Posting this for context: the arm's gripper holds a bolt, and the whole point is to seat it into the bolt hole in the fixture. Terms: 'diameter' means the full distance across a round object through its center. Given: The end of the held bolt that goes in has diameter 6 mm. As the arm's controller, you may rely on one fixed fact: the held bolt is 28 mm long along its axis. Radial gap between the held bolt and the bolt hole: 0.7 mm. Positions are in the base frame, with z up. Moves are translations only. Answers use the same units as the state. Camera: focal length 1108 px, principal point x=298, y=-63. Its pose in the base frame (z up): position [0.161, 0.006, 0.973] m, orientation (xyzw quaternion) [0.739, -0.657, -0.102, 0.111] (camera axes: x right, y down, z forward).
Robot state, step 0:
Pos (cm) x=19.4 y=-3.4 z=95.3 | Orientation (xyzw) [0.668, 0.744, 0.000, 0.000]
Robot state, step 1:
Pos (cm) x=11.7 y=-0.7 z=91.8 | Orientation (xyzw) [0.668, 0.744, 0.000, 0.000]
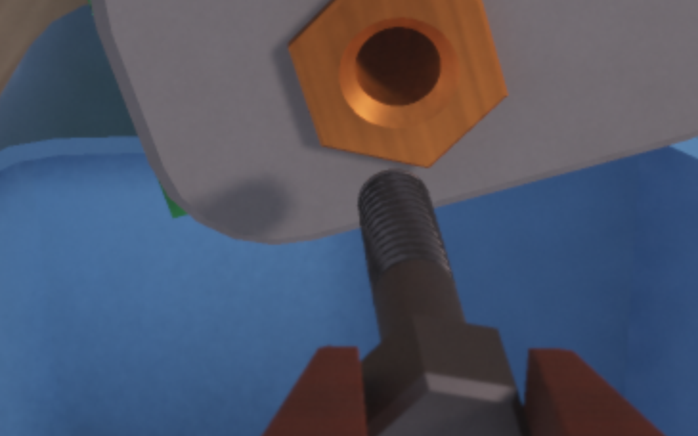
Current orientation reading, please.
[0.668, 0.744, 0.000, 0.000]
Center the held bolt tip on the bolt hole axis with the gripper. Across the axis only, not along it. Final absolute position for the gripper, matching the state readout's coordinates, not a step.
x=12.5 y=-0.7 z=91.8
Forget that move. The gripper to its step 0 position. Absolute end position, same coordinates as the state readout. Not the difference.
x=19.4 y=-3.4 z=95.3
